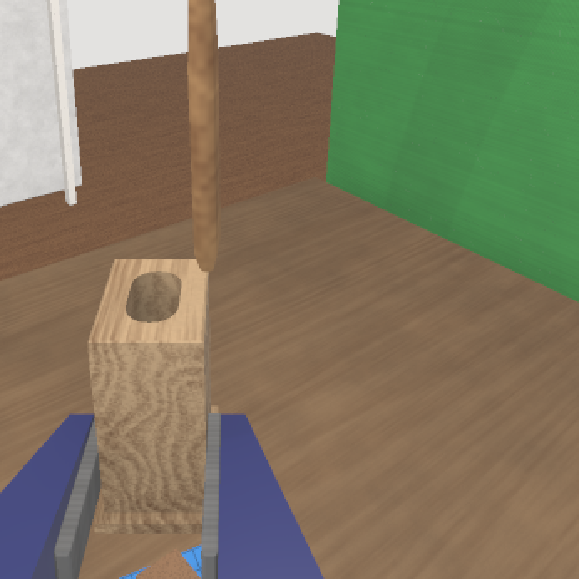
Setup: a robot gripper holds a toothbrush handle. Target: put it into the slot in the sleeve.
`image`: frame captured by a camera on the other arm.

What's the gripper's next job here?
Swing the toothbrush handle's rear end 2° away from the camera, pivoting on its leading end. Roll it 5° counterclockwise, as seen from its rear end. Shift the toothbrush handle 9.5 mm left and 6.5 mm toward the camera. Then guide it straight in.
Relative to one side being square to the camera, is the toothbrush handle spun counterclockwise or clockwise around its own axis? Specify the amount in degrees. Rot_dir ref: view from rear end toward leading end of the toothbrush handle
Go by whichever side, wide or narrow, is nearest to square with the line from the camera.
Clockwise, 8°
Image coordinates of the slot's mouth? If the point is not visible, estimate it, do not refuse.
(154, 295)
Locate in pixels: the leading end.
(208, 262)
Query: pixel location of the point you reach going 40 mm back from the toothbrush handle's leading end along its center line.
(202, 43)
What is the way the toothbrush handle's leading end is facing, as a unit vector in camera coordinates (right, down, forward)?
[0.01, 0.92, 0.40]
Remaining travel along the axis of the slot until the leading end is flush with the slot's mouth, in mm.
1.9 mm
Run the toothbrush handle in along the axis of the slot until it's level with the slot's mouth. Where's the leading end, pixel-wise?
(208, 271)
